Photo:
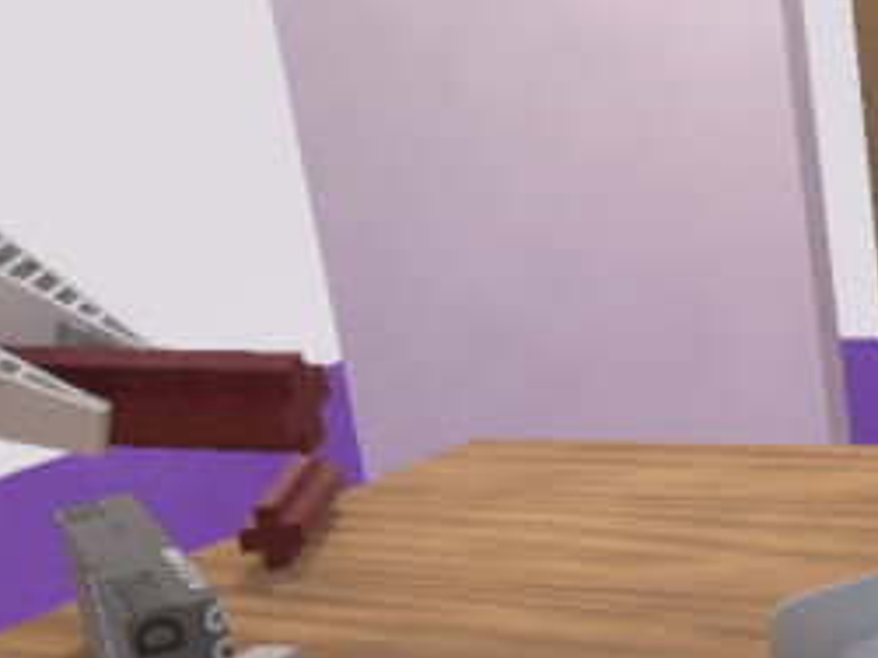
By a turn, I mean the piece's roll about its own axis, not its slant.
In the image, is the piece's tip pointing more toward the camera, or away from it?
Toward
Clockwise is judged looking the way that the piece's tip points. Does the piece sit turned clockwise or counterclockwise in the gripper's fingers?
Clockwise
